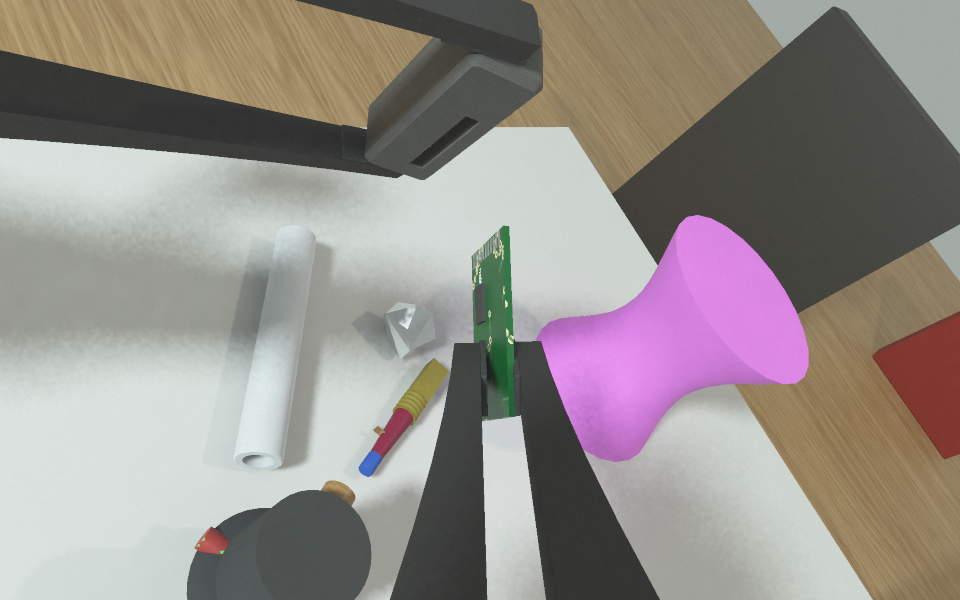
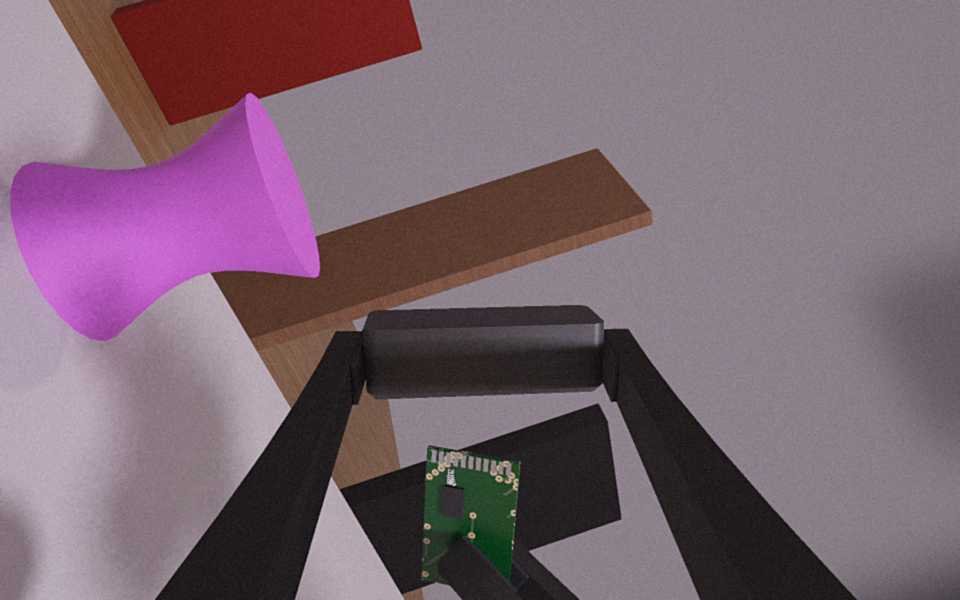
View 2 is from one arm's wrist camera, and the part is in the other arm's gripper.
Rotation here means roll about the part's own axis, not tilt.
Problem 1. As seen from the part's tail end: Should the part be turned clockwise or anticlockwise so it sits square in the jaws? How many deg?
Anticlockwise, 17.0°

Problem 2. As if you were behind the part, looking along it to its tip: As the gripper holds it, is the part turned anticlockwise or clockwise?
Clockwise

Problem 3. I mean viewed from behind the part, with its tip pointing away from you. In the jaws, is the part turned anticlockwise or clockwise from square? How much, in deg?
Clockwise, 17.0°
